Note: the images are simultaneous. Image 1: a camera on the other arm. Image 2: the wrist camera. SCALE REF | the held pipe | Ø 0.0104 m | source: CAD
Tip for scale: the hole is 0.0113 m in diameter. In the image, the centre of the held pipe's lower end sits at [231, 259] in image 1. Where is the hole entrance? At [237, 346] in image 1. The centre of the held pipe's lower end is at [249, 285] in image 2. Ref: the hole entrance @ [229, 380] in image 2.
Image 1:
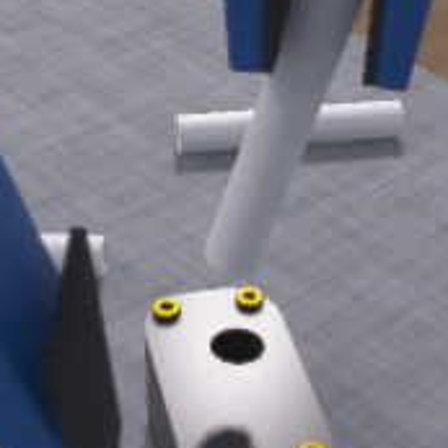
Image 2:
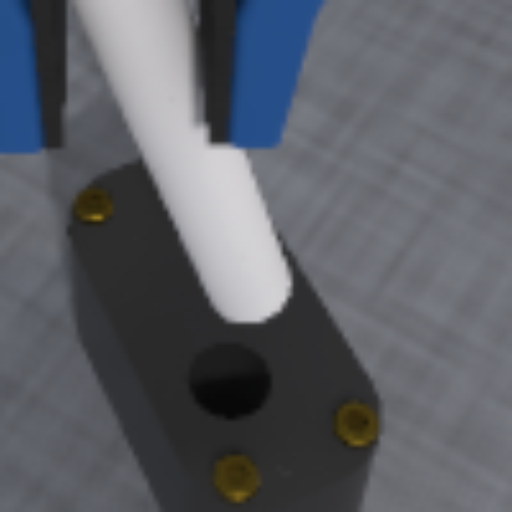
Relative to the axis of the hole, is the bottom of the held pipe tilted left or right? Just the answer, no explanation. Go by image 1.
Left

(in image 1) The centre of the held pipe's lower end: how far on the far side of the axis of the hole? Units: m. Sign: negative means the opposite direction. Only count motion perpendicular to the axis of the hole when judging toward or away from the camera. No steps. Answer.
-0.001
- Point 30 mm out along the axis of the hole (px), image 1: [242, 222]
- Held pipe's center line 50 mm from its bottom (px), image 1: [320, 20]
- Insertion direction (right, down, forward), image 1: [-0.05, 0.70, 0.71]
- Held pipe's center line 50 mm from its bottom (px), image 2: [144, 36]
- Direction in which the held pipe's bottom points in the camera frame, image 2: [0.28, 0.64, 0.71]
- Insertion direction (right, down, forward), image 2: [0.03, 0.68, 0.73]
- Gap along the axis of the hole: 0.022 m
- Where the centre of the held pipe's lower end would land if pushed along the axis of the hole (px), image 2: [241, 372]
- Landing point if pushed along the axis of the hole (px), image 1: [228, 348]

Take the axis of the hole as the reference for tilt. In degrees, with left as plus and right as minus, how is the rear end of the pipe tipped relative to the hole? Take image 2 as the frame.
+14°

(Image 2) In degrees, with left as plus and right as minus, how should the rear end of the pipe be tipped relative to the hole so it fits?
-14°
